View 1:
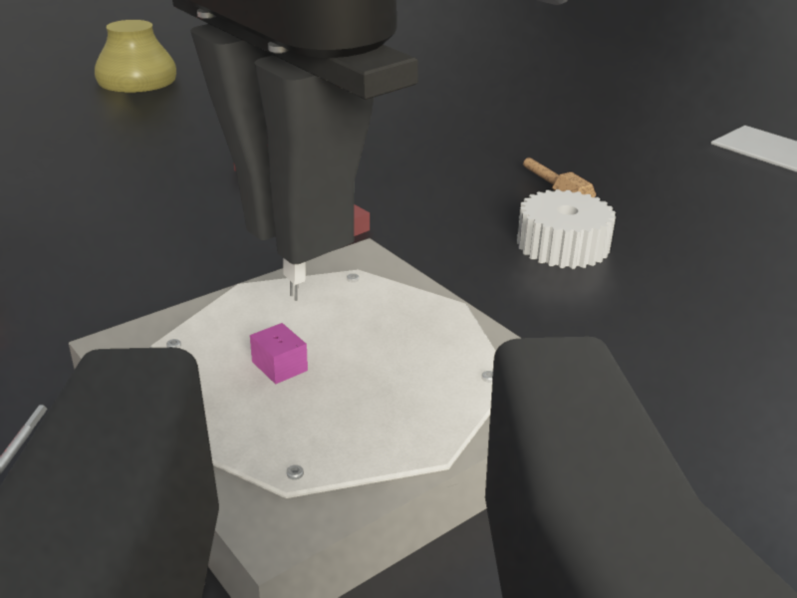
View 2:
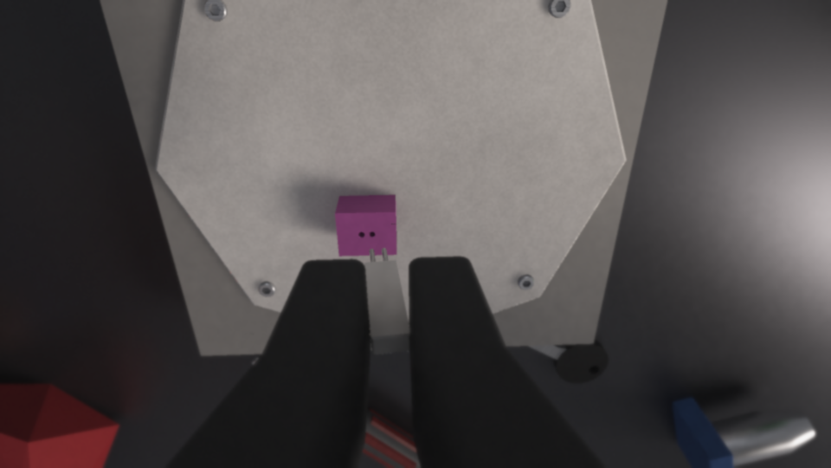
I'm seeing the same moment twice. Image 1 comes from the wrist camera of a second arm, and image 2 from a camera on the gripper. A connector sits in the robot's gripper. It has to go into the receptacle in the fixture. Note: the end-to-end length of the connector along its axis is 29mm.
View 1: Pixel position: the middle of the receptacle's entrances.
(278, 339)

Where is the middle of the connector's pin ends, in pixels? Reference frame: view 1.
(293, 297)

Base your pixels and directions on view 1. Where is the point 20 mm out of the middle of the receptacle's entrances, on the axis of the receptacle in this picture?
(274, 282)

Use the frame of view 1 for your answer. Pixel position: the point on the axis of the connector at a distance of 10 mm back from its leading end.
(294, 270)

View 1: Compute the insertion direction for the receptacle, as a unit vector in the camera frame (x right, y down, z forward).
[-0.02, 0.84, 0.54]

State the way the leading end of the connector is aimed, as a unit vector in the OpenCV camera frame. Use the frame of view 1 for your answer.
[-0.08, 0.79, 0.60]

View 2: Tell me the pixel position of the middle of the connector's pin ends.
(377, 250)

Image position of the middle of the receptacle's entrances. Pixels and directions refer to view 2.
(366, 234)

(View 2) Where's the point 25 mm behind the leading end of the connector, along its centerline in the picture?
(388, 327)

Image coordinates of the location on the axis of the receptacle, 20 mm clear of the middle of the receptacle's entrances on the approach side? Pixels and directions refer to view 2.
(361, 281)

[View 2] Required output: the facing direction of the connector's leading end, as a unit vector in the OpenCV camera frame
[-0.14, -0.47, 0.87]

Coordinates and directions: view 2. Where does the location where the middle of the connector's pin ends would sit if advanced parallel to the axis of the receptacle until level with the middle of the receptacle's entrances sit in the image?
(379, 218)

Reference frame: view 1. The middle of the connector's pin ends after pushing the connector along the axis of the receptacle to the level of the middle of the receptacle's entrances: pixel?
(295, 339)

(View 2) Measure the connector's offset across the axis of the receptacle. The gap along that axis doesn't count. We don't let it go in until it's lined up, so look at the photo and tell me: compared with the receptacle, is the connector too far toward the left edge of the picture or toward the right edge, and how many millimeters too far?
Toward the right edge, 2.8 mm

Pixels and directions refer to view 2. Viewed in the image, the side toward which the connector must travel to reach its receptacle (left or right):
Left

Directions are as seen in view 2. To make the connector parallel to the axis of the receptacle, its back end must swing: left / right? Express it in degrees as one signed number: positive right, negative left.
-5.8

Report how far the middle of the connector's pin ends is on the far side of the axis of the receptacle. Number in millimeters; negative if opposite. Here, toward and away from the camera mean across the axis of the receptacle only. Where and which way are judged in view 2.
-4.6

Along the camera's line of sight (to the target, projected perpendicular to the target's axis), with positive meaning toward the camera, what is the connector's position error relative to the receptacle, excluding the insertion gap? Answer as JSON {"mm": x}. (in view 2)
{"mm": 4.6}

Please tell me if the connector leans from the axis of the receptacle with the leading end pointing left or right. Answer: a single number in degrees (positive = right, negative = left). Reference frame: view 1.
-2.9

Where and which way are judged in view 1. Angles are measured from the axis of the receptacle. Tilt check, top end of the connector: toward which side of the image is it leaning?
Right

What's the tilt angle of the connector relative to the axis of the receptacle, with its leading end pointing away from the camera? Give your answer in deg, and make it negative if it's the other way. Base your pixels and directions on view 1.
5.1

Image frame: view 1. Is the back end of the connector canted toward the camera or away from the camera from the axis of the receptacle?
toward
